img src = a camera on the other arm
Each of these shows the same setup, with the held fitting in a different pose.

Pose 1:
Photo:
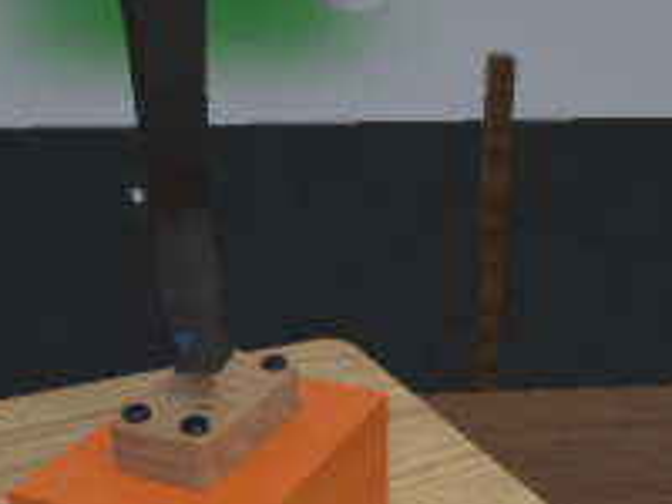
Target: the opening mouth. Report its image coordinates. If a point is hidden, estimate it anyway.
(202, 407)

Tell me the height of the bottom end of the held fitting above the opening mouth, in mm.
2

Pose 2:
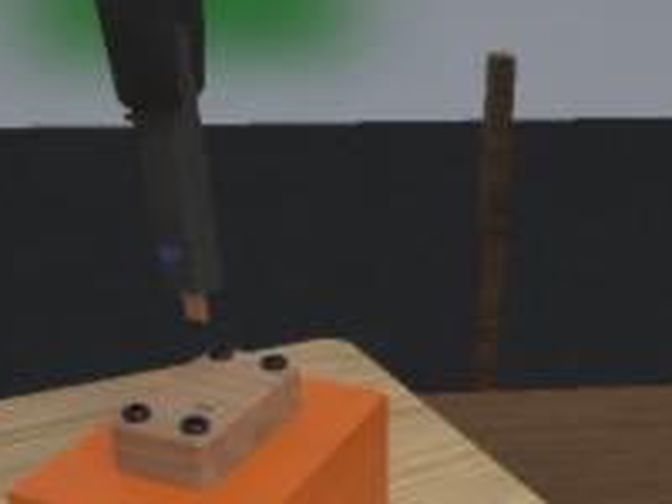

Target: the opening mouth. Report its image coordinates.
(202, 407)

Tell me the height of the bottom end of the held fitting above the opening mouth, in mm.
23

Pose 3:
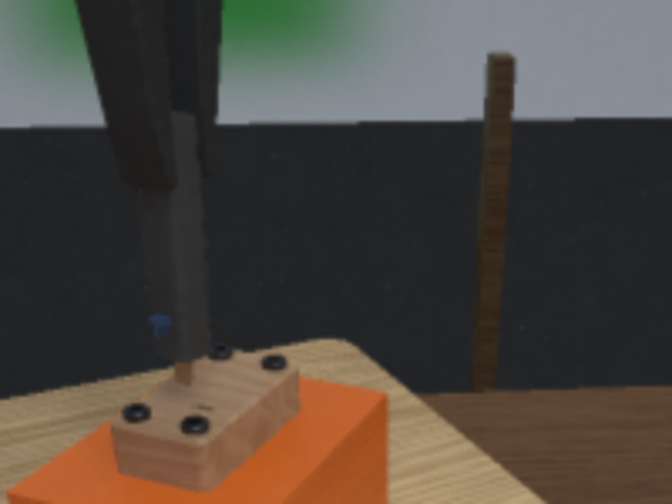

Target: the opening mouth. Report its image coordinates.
(202, 407)

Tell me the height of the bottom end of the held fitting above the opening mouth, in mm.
6
